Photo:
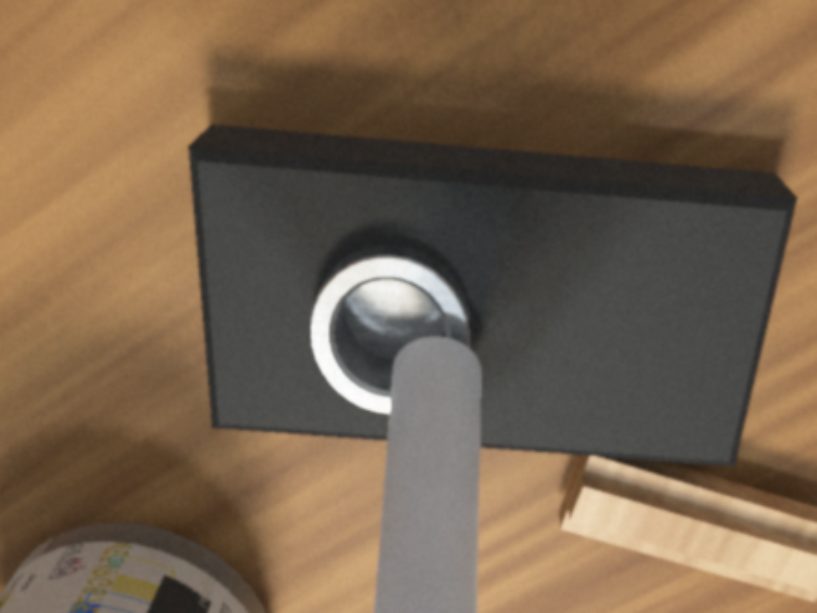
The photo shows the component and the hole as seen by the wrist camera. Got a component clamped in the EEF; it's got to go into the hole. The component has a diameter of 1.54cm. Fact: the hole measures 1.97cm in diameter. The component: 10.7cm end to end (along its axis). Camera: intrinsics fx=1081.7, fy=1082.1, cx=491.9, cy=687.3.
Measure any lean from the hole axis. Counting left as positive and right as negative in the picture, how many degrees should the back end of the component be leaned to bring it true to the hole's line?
4°

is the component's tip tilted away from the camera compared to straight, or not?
no

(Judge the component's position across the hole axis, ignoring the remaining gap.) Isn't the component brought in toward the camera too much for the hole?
No

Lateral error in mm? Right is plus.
9 mm
